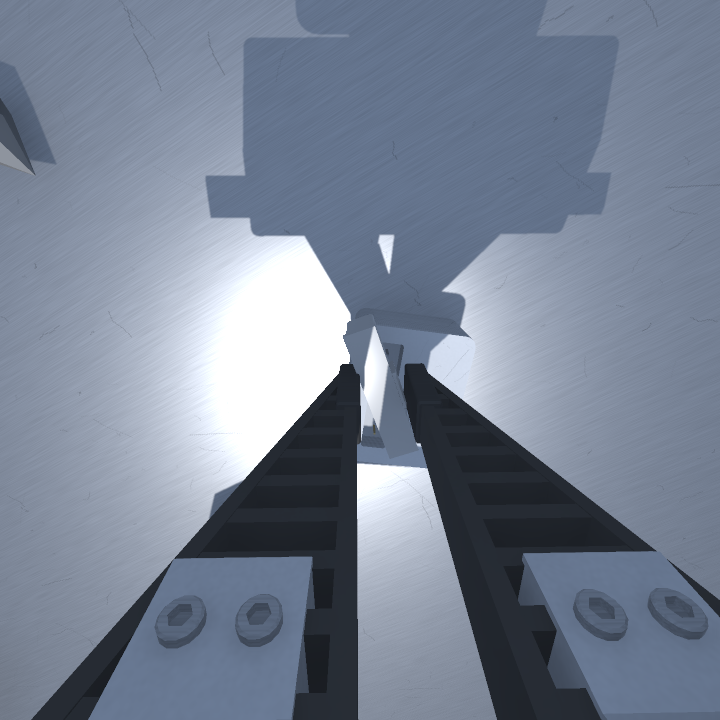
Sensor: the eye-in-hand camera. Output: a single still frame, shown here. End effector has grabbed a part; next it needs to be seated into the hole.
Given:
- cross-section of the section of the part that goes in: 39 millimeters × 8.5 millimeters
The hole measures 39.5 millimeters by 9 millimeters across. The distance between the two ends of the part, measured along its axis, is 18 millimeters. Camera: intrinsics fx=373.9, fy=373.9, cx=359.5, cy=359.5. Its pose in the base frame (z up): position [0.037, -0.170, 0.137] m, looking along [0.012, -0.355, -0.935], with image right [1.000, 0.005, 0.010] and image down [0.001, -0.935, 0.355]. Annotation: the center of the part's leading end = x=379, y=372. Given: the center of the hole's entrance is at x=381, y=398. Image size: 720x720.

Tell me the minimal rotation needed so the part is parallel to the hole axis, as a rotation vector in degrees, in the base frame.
[0, 0, 0]
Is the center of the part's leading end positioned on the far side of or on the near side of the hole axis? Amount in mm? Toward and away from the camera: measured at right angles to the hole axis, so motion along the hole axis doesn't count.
10 mm to the near side
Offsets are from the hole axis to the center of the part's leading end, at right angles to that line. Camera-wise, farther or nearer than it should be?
Nearer
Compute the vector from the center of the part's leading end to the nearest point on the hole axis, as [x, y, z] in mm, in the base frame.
[1.1, -10.2, 0.0]
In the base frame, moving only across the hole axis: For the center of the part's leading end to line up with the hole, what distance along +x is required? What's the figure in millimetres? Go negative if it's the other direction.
1
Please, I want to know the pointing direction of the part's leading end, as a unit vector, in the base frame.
[0.00, 0.00, -1.00]
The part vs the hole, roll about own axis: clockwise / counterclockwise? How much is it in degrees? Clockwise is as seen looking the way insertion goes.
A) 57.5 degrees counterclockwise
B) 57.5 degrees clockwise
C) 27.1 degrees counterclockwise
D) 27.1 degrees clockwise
C
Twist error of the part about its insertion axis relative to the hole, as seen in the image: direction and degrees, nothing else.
counterclockwise 27.1°
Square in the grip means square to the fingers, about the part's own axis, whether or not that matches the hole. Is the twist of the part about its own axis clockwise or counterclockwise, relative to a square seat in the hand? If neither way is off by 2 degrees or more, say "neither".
Counterclockwise
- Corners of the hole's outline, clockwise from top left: x=376, y=341, x=404, y=344, x=385, y=448, x=360, y=445
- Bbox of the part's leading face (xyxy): [346, 312, 409, 425]
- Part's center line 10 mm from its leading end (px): x=381, y=385
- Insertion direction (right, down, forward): [-0.01, -0.35, 0.93]
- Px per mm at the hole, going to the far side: 2.6
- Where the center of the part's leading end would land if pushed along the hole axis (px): x=378, y=370
